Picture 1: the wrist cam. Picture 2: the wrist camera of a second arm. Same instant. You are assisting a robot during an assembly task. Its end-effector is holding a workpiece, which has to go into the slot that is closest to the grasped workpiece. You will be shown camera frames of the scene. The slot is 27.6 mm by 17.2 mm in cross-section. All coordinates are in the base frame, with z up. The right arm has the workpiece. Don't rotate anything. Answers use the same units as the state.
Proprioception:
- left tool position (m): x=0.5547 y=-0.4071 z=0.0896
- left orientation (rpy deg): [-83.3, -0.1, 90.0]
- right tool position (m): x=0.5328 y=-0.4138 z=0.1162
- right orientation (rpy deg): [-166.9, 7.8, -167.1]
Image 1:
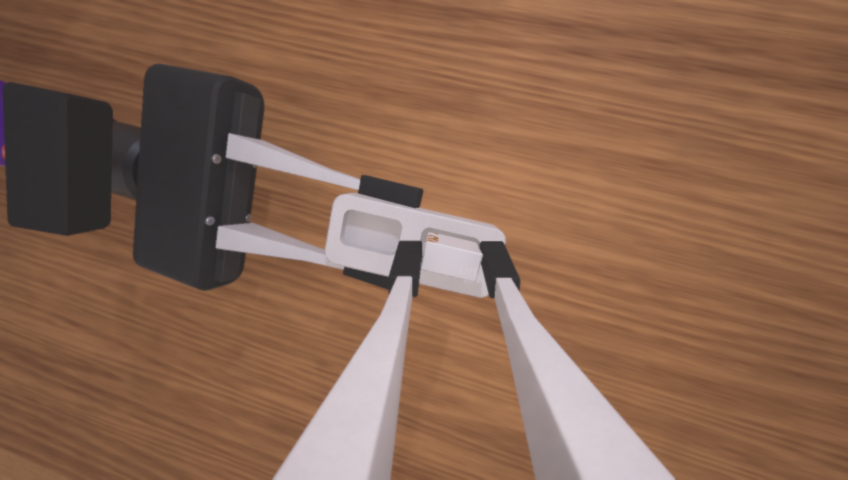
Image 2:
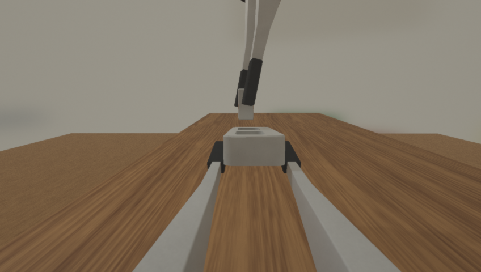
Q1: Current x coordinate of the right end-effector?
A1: 0.5328 m
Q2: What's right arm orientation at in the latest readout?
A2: [-166.9, 7.8, -167.1]
